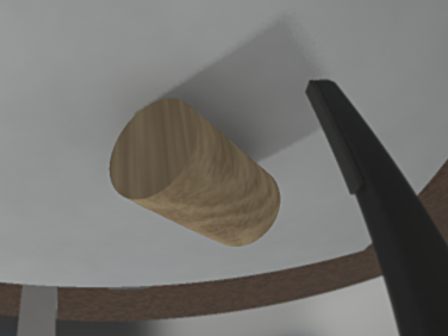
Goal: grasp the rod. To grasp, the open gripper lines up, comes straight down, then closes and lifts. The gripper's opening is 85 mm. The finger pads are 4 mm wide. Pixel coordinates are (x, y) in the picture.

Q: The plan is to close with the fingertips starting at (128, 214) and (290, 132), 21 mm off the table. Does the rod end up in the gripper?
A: Yes
